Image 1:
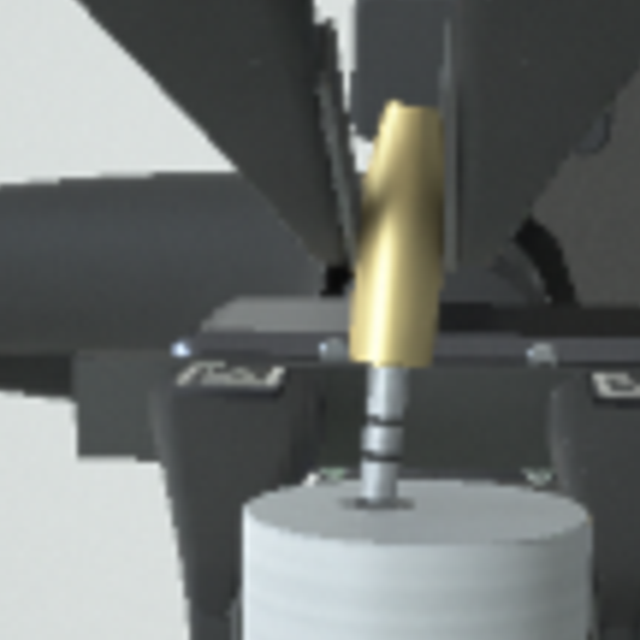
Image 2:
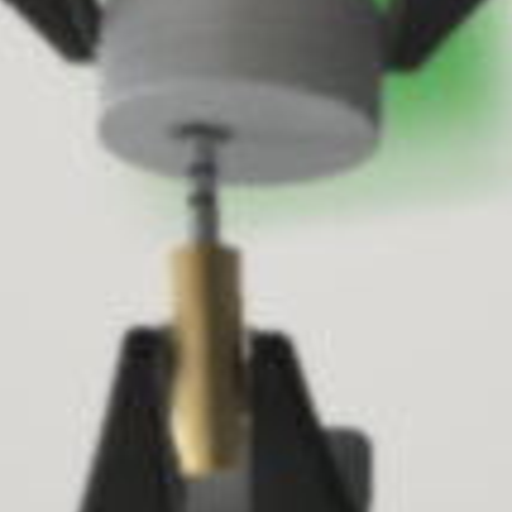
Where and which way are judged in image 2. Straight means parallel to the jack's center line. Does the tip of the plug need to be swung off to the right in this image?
Yes.
